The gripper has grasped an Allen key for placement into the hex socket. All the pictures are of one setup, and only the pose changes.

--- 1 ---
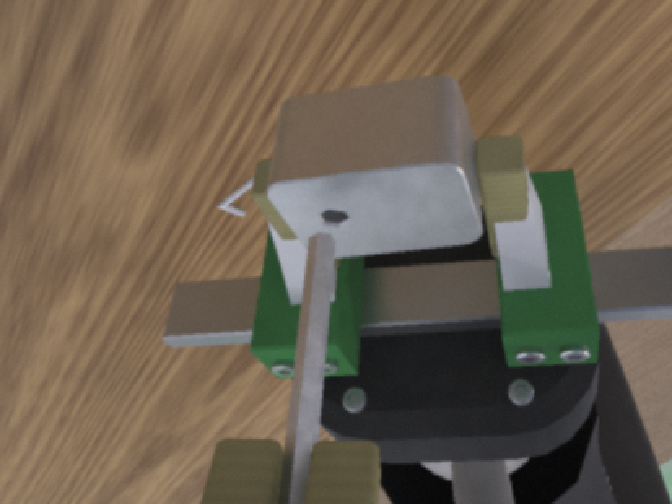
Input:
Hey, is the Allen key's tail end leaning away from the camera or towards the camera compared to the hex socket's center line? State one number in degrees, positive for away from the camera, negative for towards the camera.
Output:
2.1

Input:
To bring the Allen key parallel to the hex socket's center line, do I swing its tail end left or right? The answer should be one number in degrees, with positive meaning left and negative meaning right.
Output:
-0.1

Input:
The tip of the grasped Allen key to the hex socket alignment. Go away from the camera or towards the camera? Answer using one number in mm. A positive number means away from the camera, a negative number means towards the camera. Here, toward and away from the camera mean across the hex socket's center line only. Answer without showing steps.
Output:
3.5

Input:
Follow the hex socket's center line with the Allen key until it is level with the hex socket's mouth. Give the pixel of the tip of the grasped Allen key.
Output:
[325, 205]

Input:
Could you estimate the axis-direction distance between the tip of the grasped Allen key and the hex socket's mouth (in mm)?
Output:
5.3 mm

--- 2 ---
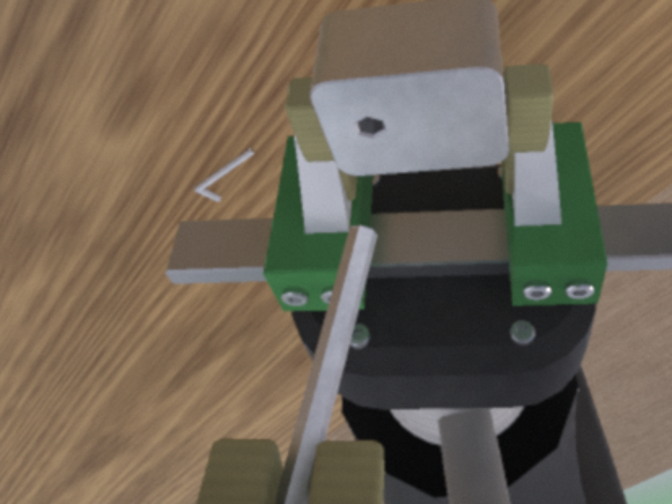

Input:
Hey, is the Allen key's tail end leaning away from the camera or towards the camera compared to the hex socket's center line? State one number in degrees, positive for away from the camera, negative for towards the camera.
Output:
14.9

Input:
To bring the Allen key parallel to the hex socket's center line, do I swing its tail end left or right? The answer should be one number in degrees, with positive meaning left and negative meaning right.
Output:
-10.2

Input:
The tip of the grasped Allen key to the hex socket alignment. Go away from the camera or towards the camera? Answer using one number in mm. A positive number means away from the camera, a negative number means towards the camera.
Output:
2.2

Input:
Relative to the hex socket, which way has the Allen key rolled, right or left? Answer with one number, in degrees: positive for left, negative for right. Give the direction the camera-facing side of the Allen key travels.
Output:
3.2

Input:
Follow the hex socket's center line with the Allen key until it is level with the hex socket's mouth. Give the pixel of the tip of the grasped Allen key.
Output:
[372, 119]

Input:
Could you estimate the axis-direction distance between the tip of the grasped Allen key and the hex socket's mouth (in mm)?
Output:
19.8 mm

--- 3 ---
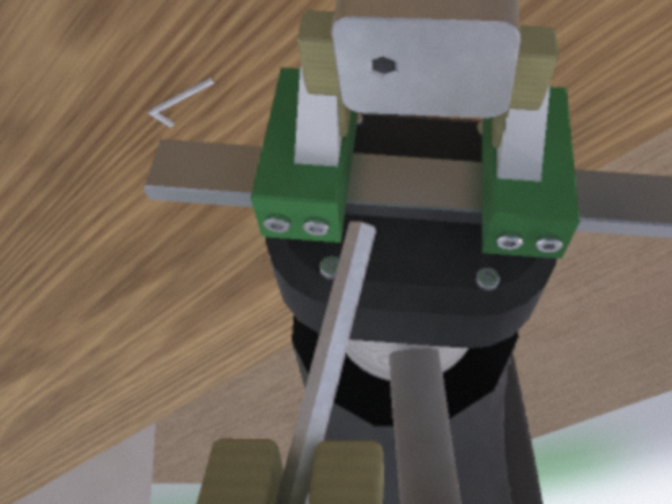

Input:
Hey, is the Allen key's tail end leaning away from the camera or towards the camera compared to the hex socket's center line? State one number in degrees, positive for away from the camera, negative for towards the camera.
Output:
15.7

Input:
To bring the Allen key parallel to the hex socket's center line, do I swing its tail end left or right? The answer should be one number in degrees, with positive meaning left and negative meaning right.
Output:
-7.7

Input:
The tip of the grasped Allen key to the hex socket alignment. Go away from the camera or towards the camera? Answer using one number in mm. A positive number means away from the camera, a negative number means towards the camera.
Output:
2.4

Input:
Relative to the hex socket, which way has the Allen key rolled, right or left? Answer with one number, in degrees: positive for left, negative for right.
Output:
-1.6

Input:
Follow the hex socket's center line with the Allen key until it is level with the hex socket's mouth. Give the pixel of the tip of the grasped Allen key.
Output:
[382, 57]

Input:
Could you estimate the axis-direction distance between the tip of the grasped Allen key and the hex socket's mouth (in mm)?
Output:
30.1 mm

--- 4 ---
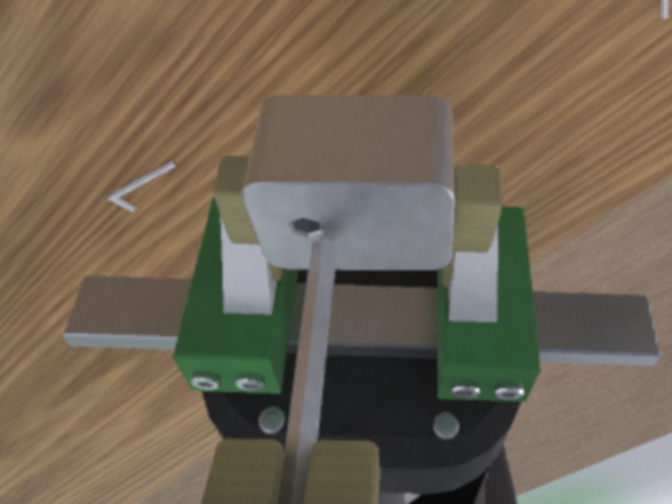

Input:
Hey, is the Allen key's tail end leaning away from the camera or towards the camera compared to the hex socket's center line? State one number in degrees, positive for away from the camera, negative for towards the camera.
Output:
0.0

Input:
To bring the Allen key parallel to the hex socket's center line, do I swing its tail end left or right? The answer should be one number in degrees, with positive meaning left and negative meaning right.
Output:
0.0

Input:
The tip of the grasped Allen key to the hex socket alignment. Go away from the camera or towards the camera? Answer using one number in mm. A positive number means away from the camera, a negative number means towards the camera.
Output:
-1.5

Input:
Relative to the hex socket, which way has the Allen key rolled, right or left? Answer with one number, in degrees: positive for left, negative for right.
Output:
-0.1

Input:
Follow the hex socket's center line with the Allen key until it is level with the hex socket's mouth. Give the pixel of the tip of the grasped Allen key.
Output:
[325, 235]

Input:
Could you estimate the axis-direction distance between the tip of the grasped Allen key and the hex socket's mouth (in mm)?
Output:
1.5 mm

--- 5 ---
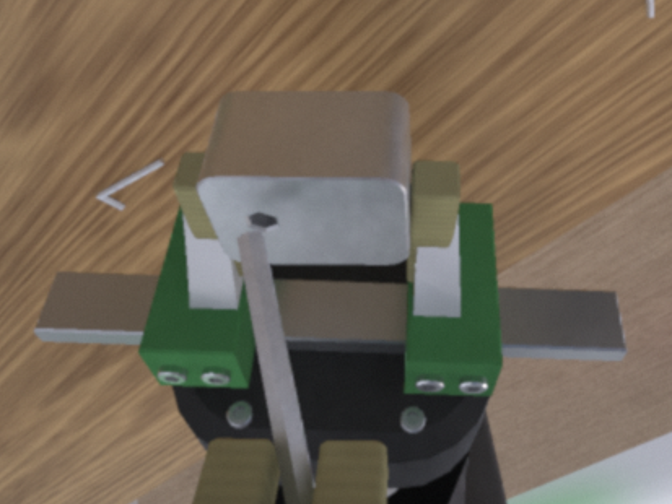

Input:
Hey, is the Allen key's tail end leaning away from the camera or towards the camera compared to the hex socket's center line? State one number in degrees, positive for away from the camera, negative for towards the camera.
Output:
6.3

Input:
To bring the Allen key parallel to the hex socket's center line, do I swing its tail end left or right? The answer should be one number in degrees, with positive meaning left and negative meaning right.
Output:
20.2

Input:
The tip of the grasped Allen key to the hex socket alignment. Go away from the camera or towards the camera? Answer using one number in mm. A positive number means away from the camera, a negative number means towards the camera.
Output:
3.5

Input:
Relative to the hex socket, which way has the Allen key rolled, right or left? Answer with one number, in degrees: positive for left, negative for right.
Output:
0.0

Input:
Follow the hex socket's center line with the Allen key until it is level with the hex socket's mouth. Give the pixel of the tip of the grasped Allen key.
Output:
[255, 208]

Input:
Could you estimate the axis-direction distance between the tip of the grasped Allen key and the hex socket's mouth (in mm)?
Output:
4.5 mm

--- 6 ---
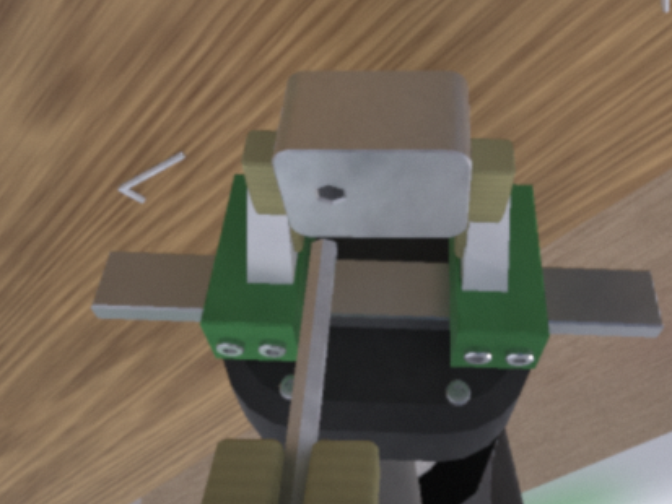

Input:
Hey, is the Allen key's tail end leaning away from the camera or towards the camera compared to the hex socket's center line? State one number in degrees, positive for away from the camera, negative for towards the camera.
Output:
0.0

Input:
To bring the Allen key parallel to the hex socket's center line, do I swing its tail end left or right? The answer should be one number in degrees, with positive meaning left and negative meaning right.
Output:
0.0

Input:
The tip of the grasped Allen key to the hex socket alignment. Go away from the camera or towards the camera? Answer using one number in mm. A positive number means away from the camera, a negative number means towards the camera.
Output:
0.0

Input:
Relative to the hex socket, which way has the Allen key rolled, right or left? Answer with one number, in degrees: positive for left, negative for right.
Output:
0.0

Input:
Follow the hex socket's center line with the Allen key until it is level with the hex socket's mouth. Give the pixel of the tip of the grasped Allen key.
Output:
[330, 195]

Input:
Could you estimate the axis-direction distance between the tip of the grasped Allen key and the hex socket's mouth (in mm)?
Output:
8.7 mm

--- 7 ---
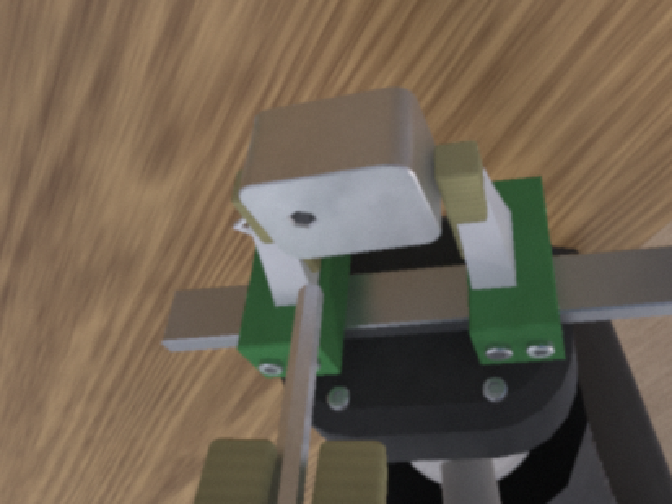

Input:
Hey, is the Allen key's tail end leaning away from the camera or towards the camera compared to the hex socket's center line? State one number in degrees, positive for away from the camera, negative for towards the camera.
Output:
-22.5

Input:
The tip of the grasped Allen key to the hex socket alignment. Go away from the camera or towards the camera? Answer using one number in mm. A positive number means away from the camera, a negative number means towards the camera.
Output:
-0.6

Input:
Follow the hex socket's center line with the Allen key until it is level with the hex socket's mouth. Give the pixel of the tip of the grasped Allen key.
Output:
[319, 223]

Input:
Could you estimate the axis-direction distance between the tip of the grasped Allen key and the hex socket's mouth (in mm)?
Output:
12.2 mm

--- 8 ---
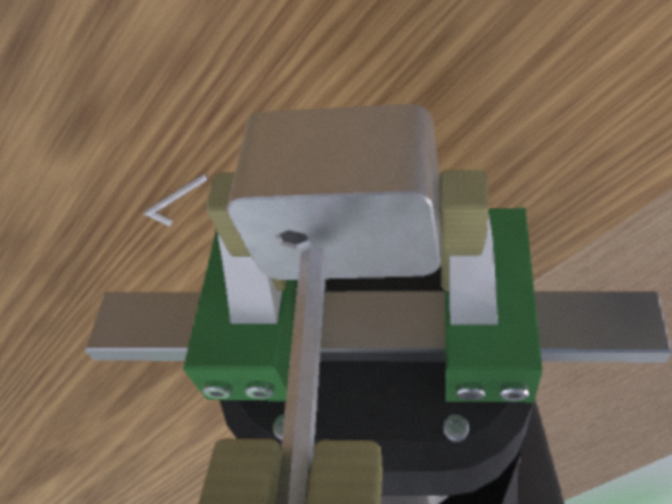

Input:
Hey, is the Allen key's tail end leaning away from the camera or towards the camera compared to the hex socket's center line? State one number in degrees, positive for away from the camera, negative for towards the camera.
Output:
-5.4

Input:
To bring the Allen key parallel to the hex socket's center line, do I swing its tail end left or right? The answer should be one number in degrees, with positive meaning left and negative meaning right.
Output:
2.0

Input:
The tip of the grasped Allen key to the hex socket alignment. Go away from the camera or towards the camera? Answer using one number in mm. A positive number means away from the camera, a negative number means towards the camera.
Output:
-0.5

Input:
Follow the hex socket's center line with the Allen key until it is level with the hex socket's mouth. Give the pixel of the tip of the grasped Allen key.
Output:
[315, 244]

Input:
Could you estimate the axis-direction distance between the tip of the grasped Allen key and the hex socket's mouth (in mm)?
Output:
1.7 mm
